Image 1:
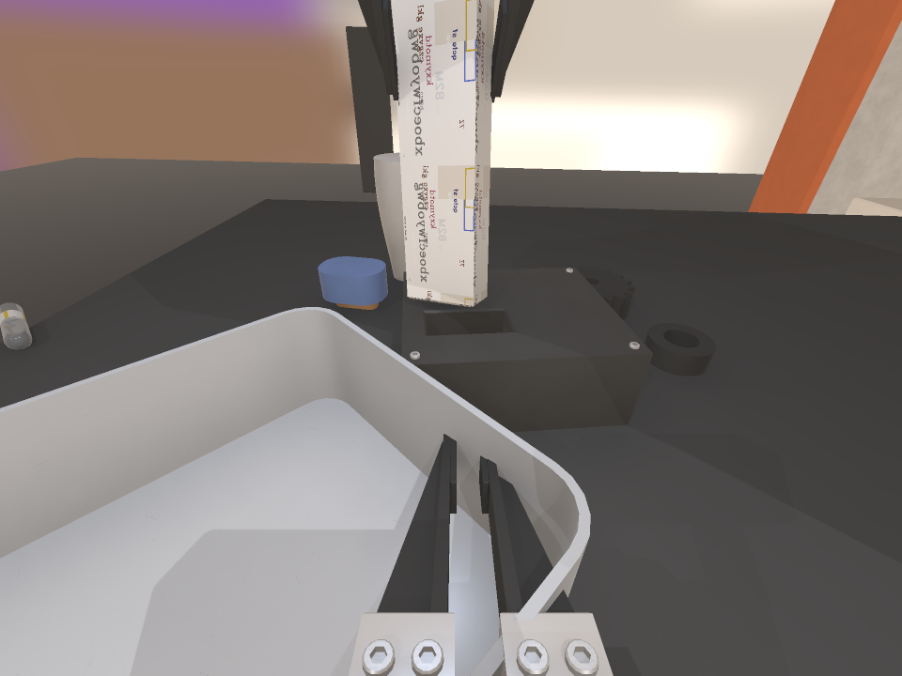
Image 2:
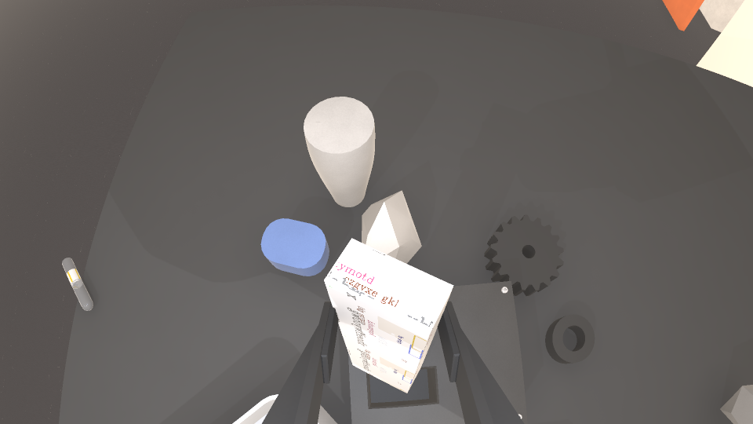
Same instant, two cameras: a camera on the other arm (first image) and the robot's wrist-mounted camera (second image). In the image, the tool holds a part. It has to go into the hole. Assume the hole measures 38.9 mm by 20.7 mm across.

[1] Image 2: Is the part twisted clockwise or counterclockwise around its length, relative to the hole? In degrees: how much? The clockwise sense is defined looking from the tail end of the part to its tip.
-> Clockwise, 32 degrees
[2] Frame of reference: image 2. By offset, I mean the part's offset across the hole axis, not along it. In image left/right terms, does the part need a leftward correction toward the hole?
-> No
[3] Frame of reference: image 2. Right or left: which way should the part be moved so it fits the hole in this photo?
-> right
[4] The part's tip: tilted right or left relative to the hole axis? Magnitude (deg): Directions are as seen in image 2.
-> Right, 1 degree
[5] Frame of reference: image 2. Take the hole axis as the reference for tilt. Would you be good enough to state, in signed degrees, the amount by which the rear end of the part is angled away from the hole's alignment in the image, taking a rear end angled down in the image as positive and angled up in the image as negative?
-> -11°
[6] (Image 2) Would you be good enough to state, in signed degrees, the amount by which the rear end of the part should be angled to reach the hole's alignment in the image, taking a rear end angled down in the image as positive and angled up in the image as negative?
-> +11°
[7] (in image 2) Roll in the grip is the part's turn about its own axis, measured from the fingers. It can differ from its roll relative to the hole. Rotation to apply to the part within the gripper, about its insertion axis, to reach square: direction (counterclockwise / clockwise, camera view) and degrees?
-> counterclockwise, 29°
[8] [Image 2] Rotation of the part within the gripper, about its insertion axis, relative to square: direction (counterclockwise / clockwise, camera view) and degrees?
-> clockwise, 29°
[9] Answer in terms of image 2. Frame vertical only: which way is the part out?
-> Toward the top
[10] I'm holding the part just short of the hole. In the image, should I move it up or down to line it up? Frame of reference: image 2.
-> down
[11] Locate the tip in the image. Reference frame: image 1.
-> (447, 298)
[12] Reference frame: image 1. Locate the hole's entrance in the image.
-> (467, 320)
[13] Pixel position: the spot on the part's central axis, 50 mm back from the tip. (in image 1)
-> (445, 188)
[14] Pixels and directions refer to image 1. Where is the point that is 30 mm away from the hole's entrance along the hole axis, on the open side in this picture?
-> (470, 259)
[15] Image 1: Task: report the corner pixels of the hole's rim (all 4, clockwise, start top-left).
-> (425, 311), (504, 308), (514, 331), (426, 334)
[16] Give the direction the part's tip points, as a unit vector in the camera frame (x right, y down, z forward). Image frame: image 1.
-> [0.01, 0.93, 0.37]
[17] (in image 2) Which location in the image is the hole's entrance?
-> (402, 387)
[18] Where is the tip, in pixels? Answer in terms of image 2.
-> (386, 367)
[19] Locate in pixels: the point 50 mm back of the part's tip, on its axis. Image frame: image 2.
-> (387, 345)
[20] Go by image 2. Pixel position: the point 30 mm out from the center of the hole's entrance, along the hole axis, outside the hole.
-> (406, 389)
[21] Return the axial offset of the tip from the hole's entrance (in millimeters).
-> 5.3 mm
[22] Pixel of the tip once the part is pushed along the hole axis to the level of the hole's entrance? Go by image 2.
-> (386, 367)
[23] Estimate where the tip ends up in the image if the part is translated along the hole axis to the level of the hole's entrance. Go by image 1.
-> (447, 308)
